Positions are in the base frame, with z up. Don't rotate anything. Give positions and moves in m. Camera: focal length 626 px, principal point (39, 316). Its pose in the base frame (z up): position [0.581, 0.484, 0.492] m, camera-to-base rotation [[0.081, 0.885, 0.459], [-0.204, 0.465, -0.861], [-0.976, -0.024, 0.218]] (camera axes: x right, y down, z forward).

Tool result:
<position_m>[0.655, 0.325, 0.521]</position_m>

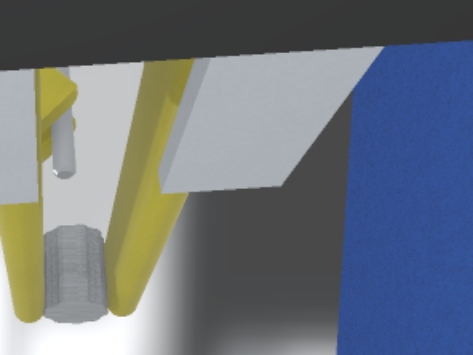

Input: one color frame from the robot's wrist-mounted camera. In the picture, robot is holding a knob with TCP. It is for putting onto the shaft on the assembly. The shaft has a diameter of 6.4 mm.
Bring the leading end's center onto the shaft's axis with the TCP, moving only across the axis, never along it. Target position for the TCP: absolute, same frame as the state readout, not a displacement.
[0.650, 0.330, 0.521]
